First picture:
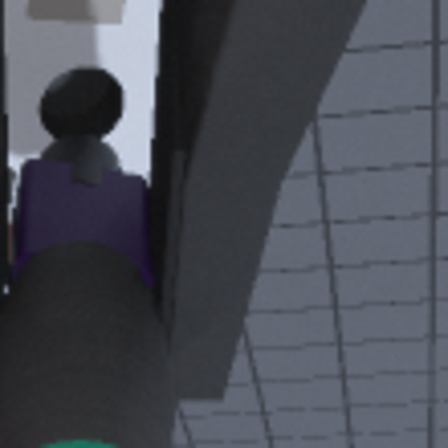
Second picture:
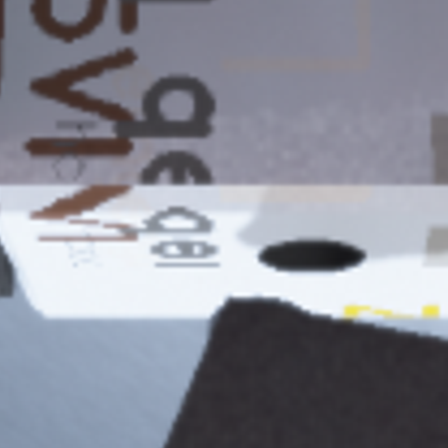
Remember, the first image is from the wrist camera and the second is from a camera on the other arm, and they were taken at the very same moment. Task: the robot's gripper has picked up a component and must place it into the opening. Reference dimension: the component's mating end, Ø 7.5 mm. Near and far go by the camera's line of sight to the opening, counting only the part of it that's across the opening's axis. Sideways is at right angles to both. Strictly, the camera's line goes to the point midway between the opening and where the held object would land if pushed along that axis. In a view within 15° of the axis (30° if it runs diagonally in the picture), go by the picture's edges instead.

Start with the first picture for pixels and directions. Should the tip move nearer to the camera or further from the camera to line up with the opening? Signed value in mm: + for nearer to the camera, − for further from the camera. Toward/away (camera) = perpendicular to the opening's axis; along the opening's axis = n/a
3

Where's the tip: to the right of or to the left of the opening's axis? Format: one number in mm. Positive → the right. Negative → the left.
-3

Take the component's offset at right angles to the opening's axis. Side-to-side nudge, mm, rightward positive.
3 mm

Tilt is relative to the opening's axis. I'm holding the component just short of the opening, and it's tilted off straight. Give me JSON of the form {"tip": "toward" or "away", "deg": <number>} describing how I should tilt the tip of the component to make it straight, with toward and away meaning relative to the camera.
{"tip": "toward", "deg": 5.6}

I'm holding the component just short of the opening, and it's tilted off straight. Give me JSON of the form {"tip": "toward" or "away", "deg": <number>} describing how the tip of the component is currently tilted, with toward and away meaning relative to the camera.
{"tip": "away", "deg": 5.6}

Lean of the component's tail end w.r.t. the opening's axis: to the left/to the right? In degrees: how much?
left, 11.3°

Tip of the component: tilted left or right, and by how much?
Right by 11.3°
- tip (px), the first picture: [78, 169]
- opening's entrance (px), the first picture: [82, 106]
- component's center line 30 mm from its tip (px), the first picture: [79, 373]
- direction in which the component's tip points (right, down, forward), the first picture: [0.00, -0.62, 0.79]
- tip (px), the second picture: [261, 321]
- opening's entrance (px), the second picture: [311, 257]
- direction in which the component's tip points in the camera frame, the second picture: [0.02, -0.87, 0.50]
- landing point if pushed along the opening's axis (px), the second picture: [261, 253]
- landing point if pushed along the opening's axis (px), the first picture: [66, 141]
